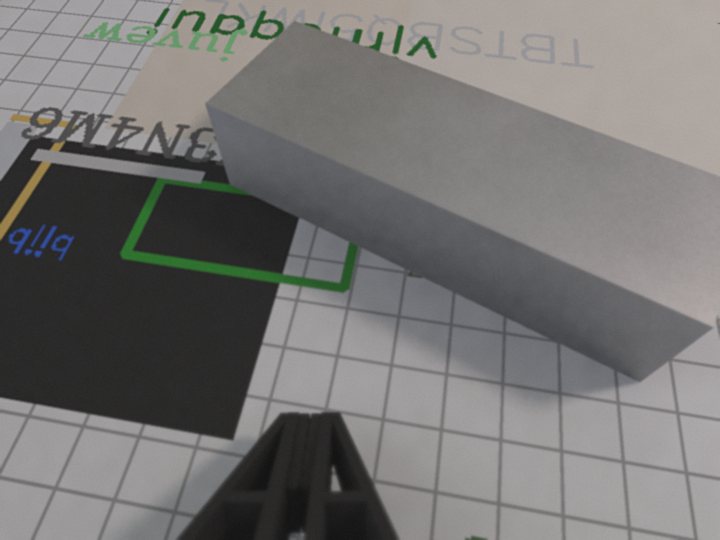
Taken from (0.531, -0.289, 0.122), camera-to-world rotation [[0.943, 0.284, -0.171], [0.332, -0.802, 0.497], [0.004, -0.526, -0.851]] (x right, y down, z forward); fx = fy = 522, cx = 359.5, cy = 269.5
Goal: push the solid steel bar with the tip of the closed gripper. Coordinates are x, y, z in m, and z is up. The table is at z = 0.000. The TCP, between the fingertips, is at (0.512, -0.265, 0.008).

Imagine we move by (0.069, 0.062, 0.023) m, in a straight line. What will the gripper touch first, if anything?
The solid steel bar

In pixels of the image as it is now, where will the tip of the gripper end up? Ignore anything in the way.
(711, 235)

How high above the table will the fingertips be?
0.031 m

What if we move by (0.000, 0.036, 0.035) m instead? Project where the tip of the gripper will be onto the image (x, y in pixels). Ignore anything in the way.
(368, 205)

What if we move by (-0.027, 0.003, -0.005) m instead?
(211, 387)
